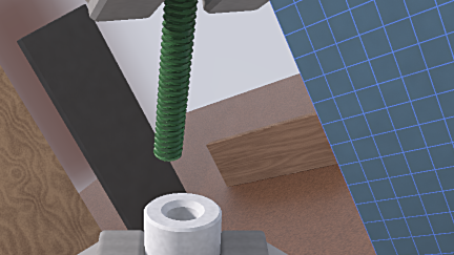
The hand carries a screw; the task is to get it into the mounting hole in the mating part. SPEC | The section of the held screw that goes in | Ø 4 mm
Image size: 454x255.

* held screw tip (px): (167, 153)
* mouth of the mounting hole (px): (182, 209)
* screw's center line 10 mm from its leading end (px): (173, 87)
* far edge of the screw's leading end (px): (168, 145)
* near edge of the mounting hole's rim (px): (182, 218)
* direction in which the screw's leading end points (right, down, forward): [-0.08, 0.68, 0.73]
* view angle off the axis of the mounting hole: 61 deg
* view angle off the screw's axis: 55 deg
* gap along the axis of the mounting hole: 10.5 mm
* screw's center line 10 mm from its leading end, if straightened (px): (167, 80)
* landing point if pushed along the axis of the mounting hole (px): (168, 220)

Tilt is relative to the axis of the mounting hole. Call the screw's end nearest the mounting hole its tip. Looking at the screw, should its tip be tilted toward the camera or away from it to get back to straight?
toward

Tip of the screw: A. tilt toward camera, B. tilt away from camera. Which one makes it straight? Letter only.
A

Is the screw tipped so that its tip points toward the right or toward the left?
Its tip points toward the left.

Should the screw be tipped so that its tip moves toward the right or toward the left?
Its tip should move toward the right.

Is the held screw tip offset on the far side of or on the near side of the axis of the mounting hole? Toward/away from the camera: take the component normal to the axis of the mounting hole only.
near side
